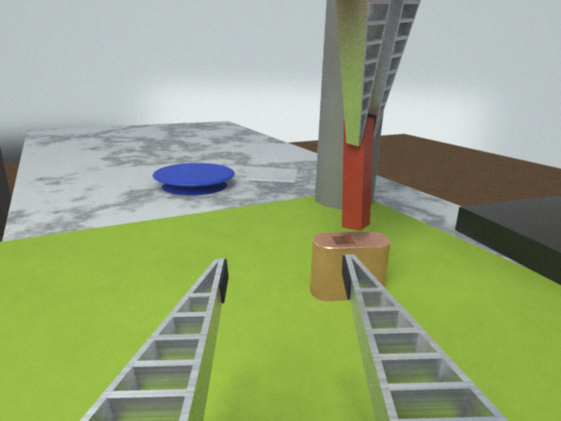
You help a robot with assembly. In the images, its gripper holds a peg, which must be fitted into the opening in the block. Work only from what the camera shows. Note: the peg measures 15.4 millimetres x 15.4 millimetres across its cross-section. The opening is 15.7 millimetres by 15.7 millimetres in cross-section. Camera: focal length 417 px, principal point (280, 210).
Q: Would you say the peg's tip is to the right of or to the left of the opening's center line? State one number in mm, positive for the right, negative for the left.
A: +8
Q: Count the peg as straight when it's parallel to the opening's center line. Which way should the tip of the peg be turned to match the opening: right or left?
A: Left
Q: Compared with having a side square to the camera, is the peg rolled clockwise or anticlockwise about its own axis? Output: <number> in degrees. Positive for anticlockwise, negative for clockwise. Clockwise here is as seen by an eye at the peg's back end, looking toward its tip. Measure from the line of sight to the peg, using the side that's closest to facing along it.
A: -25
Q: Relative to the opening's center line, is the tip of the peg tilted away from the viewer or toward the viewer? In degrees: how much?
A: 2 degrees toward
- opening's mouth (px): (343, 239)
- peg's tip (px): (355, 226)
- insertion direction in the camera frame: [-0.02, 0.94, 0.34]
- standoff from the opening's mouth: 10 mm
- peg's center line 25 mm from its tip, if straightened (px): (358, 194)
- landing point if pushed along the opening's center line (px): (354, 239)
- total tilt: 4 degrees
